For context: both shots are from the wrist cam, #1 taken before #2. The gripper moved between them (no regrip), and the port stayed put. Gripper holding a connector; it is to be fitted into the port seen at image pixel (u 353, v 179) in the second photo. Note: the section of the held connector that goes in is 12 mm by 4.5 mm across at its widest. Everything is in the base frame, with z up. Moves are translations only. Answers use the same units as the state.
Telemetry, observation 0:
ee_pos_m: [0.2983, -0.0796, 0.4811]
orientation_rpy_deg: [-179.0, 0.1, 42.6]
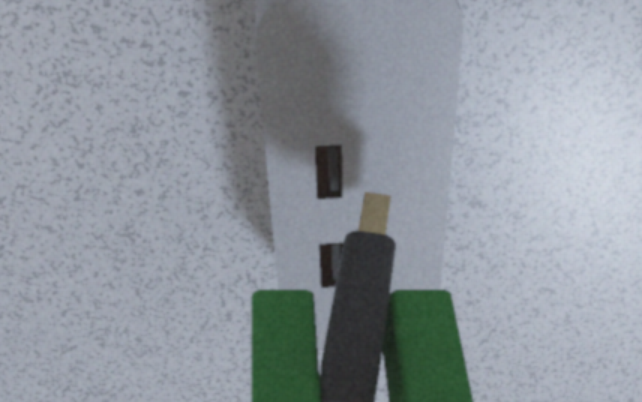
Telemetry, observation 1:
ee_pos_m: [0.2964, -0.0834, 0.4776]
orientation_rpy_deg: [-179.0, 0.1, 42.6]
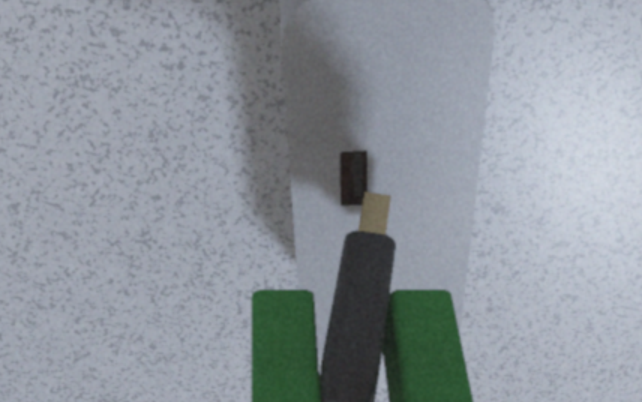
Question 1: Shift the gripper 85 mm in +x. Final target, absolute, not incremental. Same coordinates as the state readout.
[0.3814, -0.0834, 0.4776]
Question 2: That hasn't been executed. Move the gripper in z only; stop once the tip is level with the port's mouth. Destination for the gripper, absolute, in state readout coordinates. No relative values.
[0.2964, -0.0834, 0.4734]
